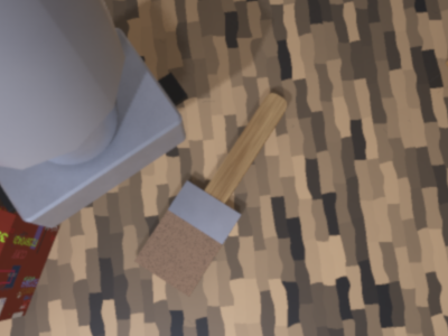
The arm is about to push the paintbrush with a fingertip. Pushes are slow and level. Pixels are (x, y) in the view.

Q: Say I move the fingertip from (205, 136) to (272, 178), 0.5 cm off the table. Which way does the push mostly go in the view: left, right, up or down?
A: right

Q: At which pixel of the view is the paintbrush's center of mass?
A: (210, 204)

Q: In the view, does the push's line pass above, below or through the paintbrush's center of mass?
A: Above it

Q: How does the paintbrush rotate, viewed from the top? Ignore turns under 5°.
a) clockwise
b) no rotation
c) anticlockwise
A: a
